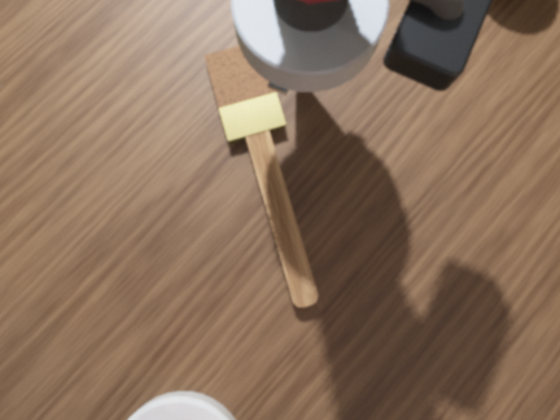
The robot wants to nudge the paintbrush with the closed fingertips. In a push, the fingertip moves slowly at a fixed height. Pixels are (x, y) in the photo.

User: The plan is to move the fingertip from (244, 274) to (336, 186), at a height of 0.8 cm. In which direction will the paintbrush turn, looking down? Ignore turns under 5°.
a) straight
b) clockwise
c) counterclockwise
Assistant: c
